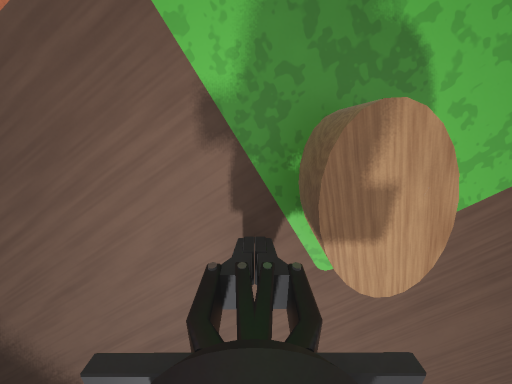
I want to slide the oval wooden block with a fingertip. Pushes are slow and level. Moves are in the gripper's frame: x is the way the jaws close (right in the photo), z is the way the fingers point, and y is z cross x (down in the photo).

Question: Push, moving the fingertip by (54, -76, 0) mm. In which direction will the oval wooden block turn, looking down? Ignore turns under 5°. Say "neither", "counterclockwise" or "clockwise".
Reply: clockwise
